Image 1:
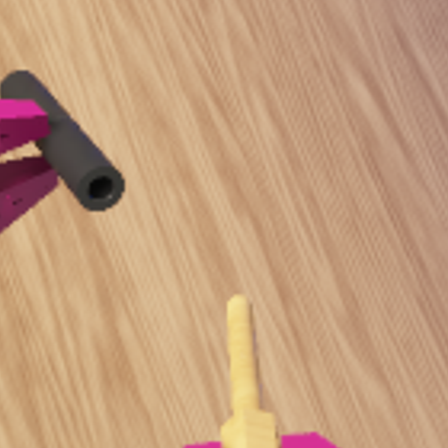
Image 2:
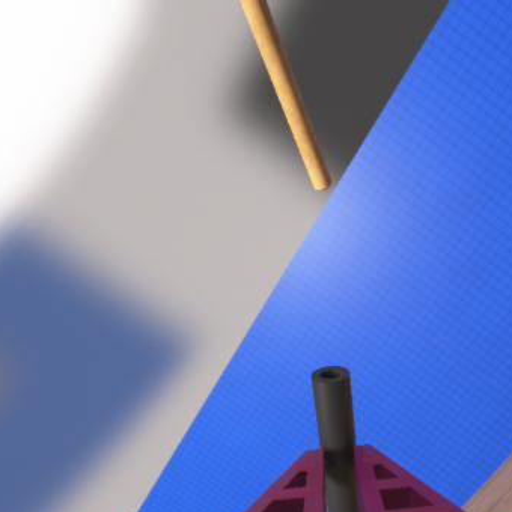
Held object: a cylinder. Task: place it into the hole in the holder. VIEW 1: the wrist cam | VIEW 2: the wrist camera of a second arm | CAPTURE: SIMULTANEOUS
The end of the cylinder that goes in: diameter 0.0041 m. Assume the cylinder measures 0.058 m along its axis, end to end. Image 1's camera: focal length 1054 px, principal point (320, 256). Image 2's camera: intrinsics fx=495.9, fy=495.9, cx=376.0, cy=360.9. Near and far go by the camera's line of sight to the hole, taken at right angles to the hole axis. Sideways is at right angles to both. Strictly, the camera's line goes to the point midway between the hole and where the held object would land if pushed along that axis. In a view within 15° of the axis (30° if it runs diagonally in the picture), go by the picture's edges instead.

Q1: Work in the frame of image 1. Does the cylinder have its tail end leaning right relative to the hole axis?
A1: No

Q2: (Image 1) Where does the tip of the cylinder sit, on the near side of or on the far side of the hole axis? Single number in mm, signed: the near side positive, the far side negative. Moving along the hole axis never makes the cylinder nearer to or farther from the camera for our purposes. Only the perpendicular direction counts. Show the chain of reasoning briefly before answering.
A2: Image 1: tip at (239, 305), hole at (101, 189)
Image 2: tip at (324, 187), hole at (330, 374)
Let g be the gap along the axis, d the offset away from image 1's camera, and s the offset to the right in image 1
s ≈ 5.1 mm
In image 1 it looks 27.8 mm out along the axis: 0.56 g + 0.83 d - 0.02 s = 27.8
In image 2 it looks 40.4 mm out along the axis: 0.91 g + 0.19 d + 0.38 s = 40.4
Solving: g = 41.0 mm, d = 5.9 mm
Answer: -5.9

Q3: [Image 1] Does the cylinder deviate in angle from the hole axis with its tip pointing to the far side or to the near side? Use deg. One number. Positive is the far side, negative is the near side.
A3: 25
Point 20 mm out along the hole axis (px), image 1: (143, 241)
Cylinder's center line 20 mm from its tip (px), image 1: (244, 359)
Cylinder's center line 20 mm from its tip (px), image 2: (288, 92)
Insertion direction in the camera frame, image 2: [0.06, 0.91, 0.41]
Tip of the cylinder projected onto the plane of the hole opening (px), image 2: (341, 360)
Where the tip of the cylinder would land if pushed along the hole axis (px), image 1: (139, 191)
